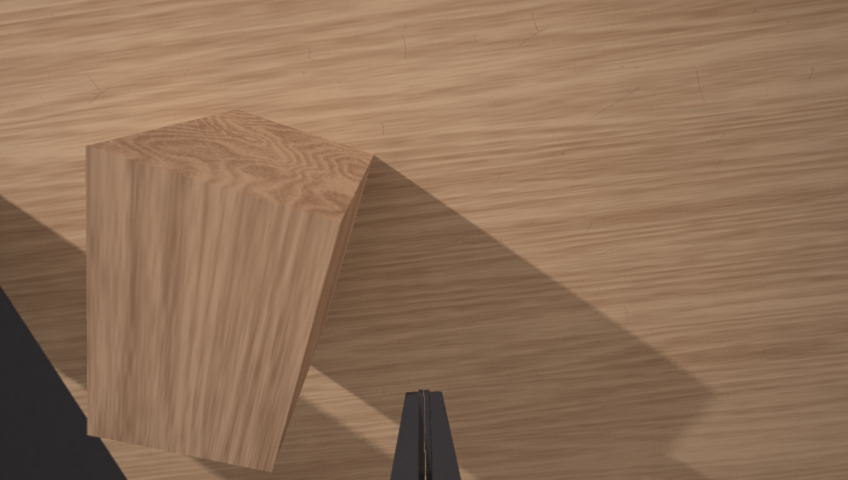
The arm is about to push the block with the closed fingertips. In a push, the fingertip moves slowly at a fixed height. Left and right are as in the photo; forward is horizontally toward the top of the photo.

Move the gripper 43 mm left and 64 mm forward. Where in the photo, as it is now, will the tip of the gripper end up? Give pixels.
(291, 255)

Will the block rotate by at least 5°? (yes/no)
yes

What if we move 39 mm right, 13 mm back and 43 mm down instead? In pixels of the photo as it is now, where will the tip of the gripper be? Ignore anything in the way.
(499, 352)

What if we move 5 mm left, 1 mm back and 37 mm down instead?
(412, 343)

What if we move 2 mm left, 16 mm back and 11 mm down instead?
(418, 410)
